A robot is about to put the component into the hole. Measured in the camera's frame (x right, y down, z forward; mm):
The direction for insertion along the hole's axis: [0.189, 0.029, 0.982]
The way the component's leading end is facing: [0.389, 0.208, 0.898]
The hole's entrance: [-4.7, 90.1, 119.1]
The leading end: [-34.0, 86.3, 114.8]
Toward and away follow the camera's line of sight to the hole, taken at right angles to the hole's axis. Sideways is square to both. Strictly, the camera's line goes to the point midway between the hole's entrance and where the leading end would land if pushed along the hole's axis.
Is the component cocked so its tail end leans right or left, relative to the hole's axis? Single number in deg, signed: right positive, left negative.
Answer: -15.6
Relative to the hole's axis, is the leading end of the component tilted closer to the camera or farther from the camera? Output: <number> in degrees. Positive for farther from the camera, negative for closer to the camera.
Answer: 4.1
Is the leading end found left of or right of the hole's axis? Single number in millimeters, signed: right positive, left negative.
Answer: -26.7
